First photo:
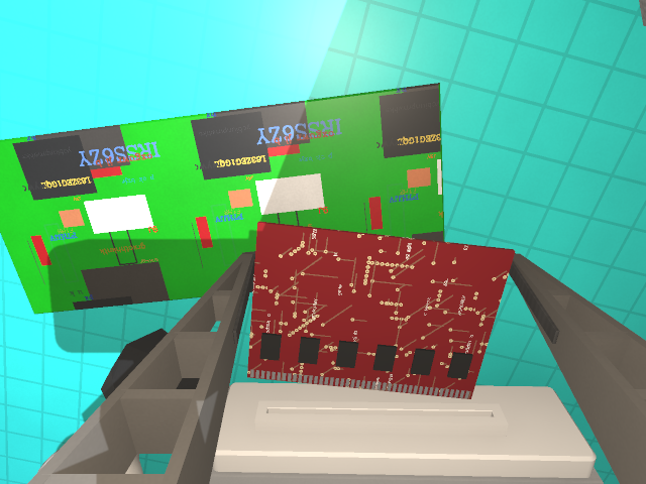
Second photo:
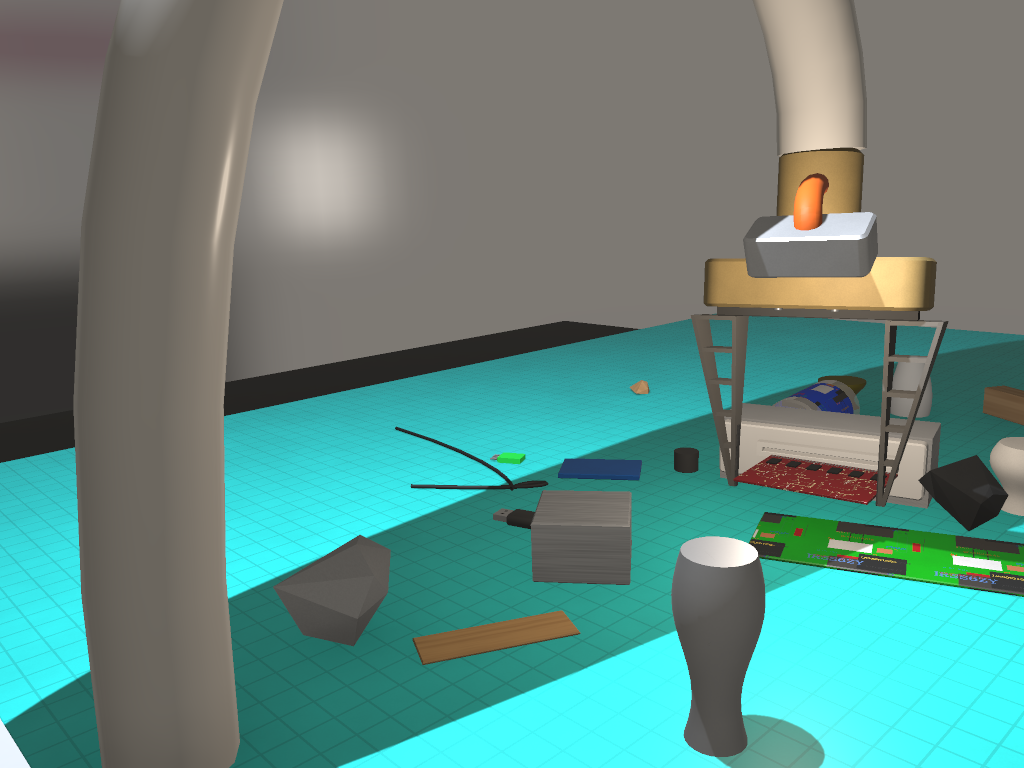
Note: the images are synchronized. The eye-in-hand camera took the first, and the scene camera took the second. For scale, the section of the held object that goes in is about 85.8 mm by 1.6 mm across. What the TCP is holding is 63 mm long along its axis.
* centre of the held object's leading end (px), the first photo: (359, 387)
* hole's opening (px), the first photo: (379, 411)
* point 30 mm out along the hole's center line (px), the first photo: (383, 347)
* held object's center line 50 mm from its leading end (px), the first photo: (381, 270)
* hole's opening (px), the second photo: (824, 457)
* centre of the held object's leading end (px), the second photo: (832, 464)
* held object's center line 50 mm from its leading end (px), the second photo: (804, 485)
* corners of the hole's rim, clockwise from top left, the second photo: (763, 447), (889, 463), (889, 467), (763, 451)
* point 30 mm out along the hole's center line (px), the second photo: (813, 469)
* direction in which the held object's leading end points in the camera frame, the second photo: [0.63, -0.20, 0.75]
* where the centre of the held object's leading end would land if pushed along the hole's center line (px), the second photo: (835, 460)
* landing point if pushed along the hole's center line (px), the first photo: (359, 408)
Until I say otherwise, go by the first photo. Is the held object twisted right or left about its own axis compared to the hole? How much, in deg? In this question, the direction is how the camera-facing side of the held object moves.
right, 1°
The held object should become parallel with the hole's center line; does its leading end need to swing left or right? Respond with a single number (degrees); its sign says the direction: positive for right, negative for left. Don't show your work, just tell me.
+7
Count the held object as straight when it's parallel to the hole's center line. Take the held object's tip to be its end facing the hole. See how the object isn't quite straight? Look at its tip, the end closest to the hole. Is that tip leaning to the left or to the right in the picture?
Left
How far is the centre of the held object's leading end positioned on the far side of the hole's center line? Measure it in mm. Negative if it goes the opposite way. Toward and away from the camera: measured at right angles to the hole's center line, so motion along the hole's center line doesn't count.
+0.8
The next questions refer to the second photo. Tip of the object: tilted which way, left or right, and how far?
7° to the right
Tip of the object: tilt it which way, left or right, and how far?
7° to the left
